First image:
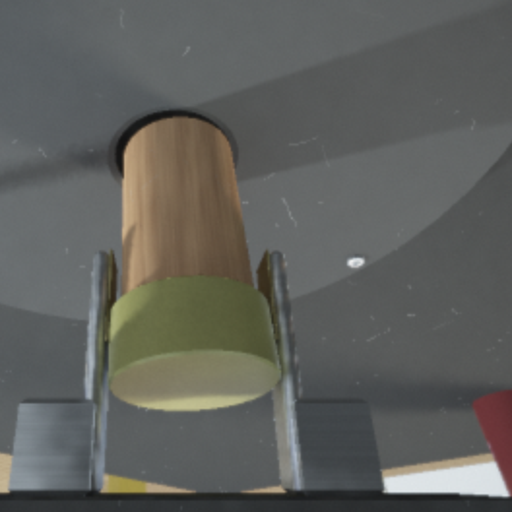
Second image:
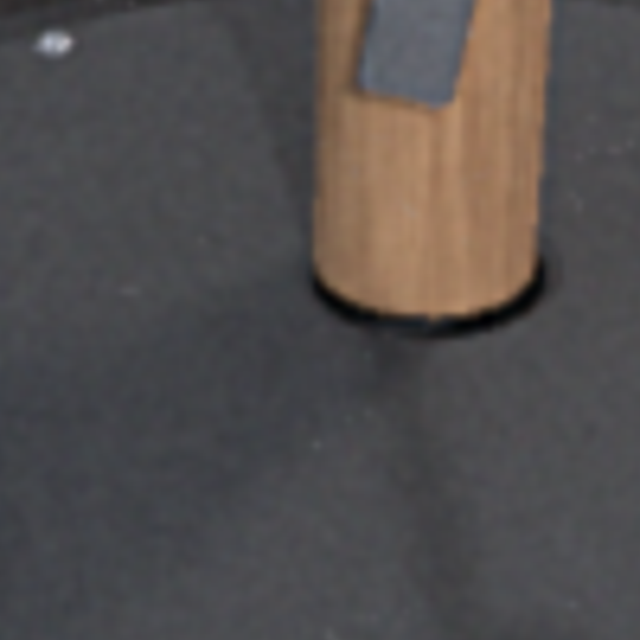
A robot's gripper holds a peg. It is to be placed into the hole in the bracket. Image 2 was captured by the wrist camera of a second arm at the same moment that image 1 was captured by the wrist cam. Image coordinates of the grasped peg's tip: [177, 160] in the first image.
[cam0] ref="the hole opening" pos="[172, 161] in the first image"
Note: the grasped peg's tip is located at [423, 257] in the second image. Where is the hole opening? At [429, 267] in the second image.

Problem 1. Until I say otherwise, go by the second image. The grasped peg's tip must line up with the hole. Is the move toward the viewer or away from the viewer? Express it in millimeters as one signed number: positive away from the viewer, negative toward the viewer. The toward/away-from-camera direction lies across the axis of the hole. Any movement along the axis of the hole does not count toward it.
-1.4

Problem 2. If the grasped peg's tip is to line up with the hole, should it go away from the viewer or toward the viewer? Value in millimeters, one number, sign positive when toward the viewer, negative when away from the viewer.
1.4

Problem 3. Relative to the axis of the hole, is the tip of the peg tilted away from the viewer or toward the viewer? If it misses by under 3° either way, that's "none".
none

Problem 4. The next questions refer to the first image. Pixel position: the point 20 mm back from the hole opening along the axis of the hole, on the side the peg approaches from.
[175, 215]

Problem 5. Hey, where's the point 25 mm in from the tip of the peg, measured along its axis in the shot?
[183, 233]

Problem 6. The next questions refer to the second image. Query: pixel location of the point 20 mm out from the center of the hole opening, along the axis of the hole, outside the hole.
[428, 135]

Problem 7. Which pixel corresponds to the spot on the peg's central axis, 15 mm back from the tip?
[427, 158]

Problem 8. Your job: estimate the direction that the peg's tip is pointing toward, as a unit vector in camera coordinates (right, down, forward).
[-0.02, 0.88, 0.48]

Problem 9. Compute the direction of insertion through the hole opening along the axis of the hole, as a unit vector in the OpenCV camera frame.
[0.01, 0.87, 0.49]

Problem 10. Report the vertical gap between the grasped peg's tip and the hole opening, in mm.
0.7

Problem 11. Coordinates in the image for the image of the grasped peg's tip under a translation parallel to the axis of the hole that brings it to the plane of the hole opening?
[423, 262]

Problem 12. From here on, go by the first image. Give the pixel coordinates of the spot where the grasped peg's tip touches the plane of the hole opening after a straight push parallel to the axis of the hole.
[177, 158]
